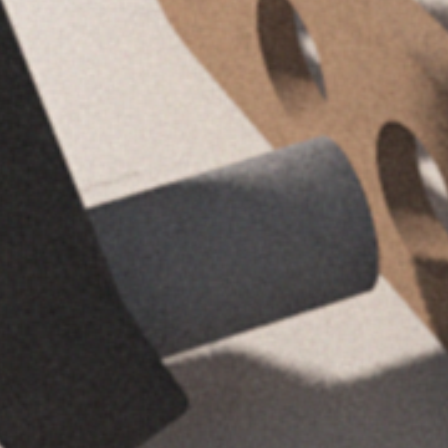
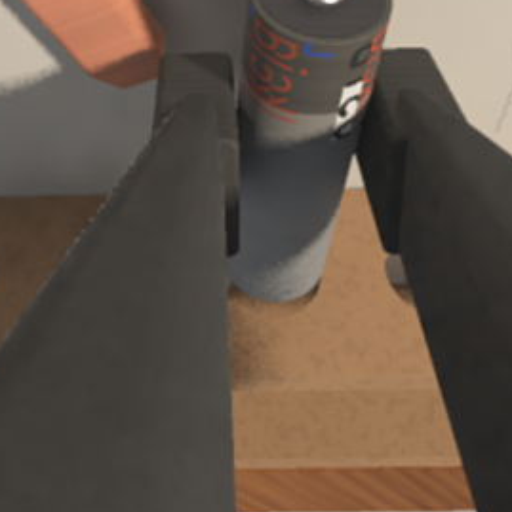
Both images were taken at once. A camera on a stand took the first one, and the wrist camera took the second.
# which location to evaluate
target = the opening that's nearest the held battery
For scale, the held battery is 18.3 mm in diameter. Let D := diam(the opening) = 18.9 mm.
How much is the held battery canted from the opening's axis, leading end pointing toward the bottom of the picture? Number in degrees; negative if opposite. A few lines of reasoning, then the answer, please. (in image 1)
Leading end at (347, 213)
20 mm back along its center line: (181, 265)
If it were straight, that would be at (186, 272)
The difference has a component of 8.3 px toward the top of the picture
At about 9.15 px/mm, that's 8.3 / 9.15 = 0.9 mm
Its back end leans asin(0.9 / 20) = 3° that way, so its leading end points toward the bottom of the picture
Final answer: 3
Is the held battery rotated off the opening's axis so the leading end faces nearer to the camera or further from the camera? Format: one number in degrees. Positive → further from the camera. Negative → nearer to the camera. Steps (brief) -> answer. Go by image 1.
Leading end at (347, 213)
20 mm back along its center line: (181, 265)
If it were straight, that would be at (186, 272)
The difference has a component of 2.3 px further from the camera
At about 2.61 px/mm, that's 2.3 / 2.61 = 0.9 mm
Its back end leans asin(0.9 / 20) = 3° that way, so its leading end points nearer to the camera
Final answer: -3
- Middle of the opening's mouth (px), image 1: (415, 199)
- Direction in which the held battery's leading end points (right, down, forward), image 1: [0.92, -0.28, 0.28]
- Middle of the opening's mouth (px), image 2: (270, 272)
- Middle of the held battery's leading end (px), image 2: (272, 255)
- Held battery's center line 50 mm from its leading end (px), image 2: (306, 69)
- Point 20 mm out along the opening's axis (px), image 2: (273, 212)
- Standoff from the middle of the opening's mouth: 8.7 mm
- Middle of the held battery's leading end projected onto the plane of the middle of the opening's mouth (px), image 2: (271, 279)
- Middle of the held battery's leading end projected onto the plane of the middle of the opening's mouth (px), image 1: (415, 188)
